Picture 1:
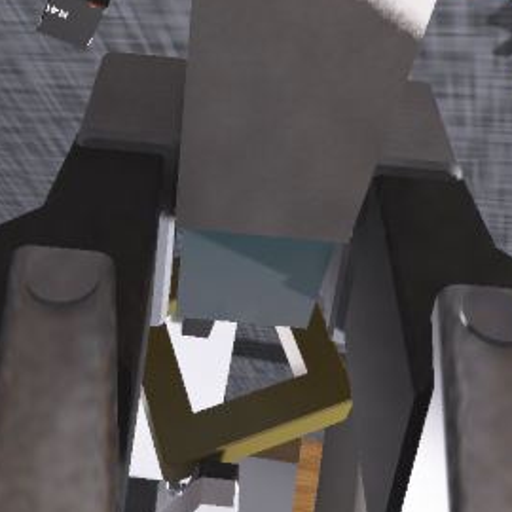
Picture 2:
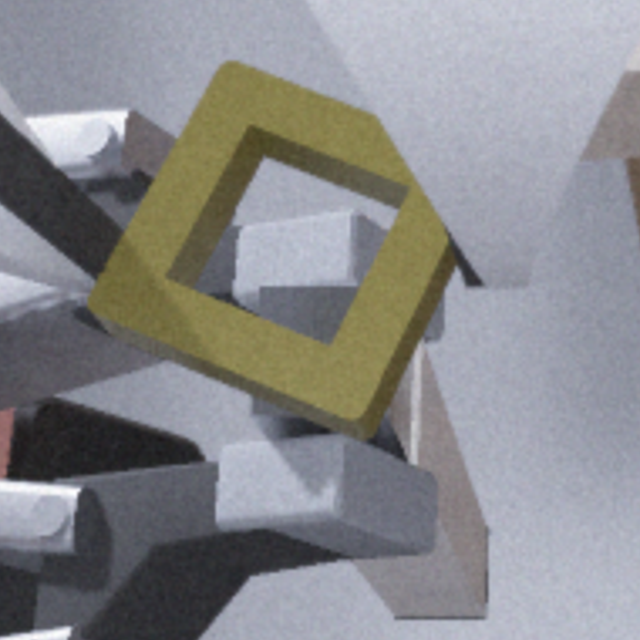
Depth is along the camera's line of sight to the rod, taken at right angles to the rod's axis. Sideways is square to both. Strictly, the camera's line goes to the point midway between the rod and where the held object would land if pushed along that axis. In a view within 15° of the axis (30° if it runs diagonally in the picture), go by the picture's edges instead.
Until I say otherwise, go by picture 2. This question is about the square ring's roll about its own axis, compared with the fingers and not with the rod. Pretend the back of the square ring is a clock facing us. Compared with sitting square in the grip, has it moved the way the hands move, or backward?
It has moved the way the hands move, 23°.

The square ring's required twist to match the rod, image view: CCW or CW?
CCW

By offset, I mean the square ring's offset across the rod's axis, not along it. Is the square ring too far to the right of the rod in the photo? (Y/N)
Y

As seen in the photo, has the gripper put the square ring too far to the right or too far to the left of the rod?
It has put it too far to the right.
